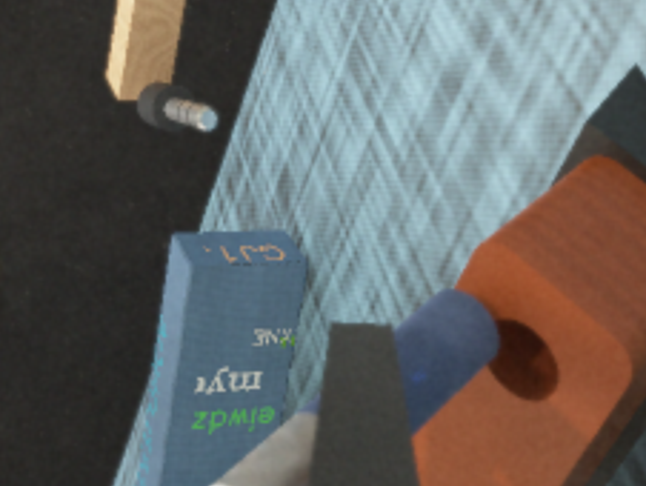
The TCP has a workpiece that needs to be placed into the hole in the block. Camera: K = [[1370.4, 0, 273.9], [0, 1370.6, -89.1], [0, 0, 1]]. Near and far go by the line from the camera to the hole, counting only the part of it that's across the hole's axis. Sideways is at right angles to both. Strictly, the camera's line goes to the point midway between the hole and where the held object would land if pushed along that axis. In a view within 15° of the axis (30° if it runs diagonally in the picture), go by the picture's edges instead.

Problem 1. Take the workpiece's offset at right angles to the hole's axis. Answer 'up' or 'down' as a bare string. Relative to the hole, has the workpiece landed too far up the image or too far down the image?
up
